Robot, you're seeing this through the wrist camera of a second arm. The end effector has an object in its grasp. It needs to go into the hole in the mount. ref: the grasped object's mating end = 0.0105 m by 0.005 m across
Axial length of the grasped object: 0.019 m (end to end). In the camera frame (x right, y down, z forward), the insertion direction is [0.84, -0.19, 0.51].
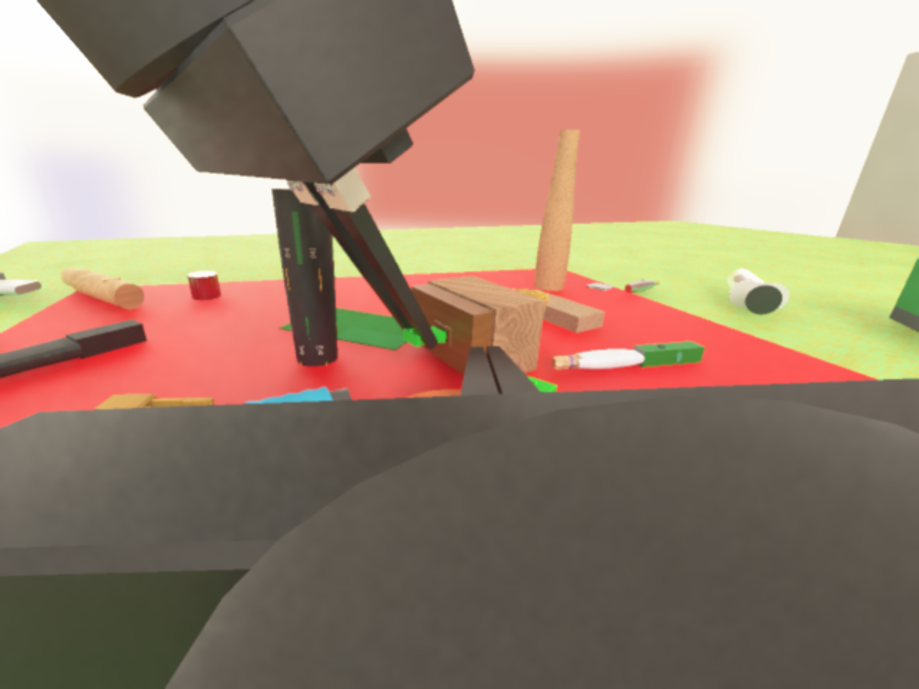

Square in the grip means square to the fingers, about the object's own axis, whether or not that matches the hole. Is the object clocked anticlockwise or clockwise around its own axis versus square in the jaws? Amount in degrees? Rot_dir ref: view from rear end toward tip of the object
Hard to tell from this view: probably between 25.0° clockwise and 8.0° anticlockwise. A closer look or another angle would help.
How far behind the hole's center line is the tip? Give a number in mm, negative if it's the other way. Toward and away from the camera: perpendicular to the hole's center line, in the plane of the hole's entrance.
-0.4
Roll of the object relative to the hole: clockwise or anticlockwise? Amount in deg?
Hard to tell from this view: somewhere between 20.0° clockwise and 13.0° anticlockwise. I'd look again from closer, or from another side.
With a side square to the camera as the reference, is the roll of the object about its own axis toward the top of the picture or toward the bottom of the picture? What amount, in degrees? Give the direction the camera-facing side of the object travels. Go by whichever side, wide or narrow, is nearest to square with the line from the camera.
Hard to tell from this view: somewhere between 7.0° down and 40.0° down. A closer look or another angle would help.
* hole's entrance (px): [441, 333]
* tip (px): [439, 334]
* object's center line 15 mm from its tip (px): [415, 337]
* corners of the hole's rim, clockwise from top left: [436, 325], [447, 331], [447, 342], [435, 335]
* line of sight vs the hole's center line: 59.4°
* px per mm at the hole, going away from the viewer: 1.0
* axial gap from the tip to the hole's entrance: 1.4 mm
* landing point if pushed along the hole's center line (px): [442, 333]
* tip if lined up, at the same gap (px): [439, 334]
